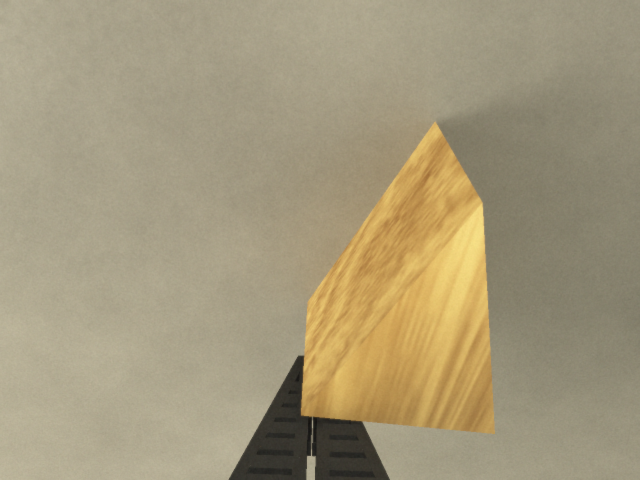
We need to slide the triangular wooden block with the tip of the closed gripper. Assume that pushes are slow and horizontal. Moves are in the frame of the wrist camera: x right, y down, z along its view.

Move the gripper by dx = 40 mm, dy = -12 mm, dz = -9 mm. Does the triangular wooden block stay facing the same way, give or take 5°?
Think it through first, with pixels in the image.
The push goes from [314, 363] to [458, 328].
In the image, it goes mostly right.
The center of mass is at [407, 304]. Projected to the push's height, it's at [404, 291].
The push's line passes below the center of mass.
Pushing right, below the center of mass, turns it counterclockwise.
Answer: No.

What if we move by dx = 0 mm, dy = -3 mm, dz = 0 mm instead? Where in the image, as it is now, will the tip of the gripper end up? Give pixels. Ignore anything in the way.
[314, 352]
